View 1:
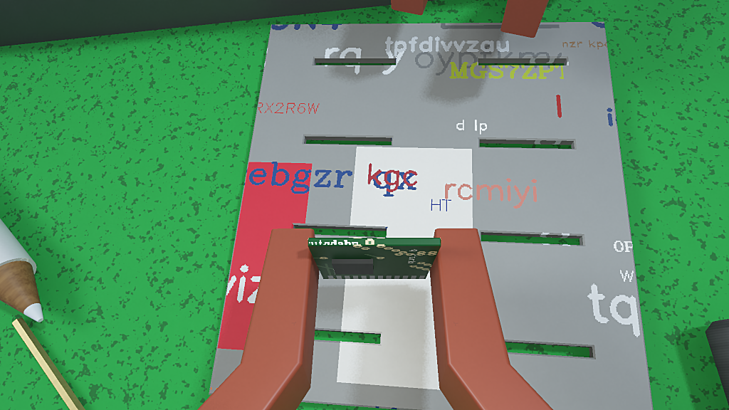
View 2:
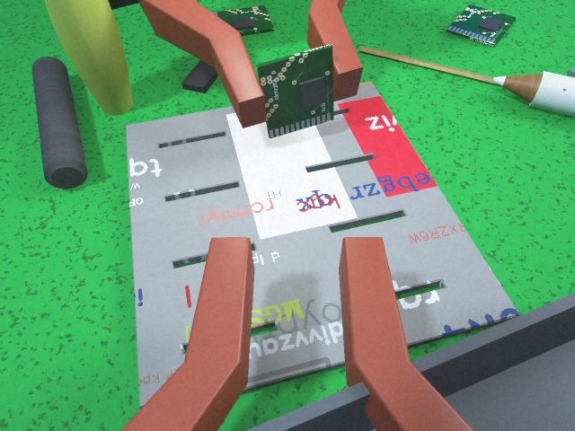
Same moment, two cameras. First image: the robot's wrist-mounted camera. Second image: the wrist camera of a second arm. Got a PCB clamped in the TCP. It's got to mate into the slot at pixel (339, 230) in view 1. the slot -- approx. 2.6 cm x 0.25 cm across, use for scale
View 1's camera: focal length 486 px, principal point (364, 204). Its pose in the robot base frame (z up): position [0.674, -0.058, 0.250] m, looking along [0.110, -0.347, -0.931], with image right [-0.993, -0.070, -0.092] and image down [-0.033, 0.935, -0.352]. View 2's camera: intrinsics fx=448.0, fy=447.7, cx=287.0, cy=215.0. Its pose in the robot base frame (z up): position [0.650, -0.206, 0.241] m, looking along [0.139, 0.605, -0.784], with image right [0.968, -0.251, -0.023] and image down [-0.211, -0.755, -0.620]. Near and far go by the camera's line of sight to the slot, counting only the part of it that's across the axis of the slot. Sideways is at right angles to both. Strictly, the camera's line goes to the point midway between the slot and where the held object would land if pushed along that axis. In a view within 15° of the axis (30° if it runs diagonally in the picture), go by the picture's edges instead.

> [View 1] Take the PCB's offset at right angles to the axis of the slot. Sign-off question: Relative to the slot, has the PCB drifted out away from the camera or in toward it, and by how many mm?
In toward the camera, 17.2 mm
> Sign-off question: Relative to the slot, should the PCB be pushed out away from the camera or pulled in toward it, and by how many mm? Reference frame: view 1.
Out away from the camera, 17.2 mm
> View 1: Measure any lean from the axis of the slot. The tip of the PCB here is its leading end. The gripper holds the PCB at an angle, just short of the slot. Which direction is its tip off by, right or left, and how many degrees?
Left, 4 degrees
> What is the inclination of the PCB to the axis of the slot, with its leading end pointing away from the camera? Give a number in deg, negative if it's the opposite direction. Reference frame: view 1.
2
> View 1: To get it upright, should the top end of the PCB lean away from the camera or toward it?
away
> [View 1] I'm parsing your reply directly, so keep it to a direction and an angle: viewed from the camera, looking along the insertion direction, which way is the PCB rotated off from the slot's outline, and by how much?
counterclockwise 4°
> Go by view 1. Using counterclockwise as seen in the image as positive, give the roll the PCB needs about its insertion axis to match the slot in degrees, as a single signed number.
-4
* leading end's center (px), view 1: (374, 276)
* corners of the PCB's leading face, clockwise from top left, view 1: (323, 272), (425, 272), (425, 279), (323, 279)
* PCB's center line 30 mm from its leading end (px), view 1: (374, 242)
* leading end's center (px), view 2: (301, 128)
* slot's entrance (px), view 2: (340, 162)
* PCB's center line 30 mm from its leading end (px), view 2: (294, 56)
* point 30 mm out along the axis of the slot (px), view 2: (347, 94)
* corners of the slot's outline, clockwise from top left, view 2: (305, 167), (372, 153), (375, 158), (307, 172)
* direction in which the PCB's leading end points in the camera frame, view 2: [0.09, 0.60, 0.79]
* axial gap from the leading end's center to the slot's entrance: 7.6 mm
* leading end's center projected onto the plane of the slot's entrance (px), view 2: (301, 143)
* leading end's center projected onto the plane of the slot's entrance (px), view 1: (376, 282)
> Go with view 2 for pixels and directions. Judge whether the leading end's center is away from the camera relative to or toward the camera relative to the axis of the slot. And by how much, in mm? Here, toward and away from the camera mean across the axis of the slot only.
away, 9.3 mm
